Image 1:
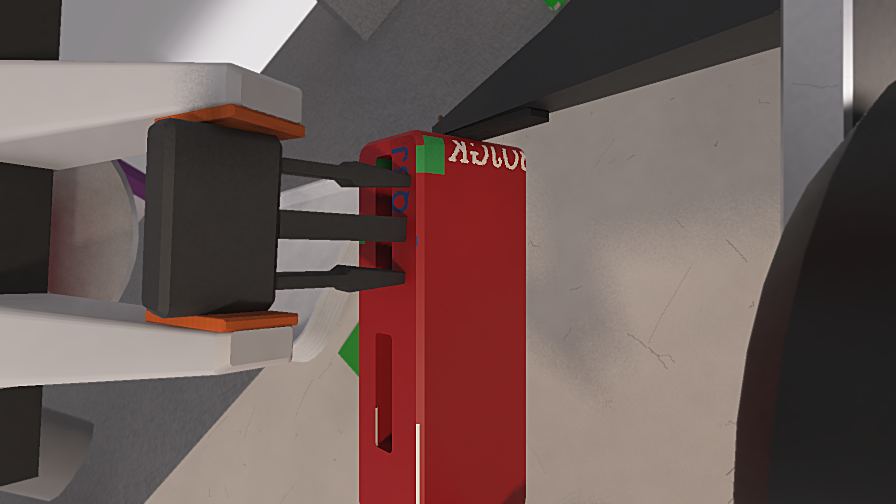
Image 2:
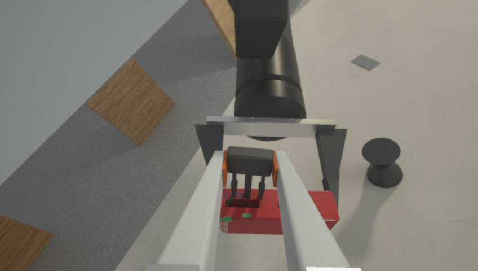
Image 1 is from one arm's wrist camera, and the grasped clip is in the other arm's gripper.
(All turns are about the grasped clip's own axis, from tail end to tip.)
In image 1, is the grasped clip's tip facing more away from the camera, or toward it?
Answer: away
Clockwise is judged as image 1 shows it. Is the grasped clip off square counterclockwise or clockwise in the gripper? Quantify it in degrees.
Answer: 4.7° clockwise
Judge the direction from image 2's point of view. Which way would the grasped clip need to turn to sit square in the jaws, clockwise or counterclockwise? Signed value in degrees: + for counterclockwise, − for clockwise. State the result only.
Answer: +4.7
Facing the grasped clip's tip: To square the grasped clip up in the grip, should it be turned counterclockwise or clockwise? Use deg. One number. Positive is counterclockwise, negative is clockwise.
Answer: -4.7
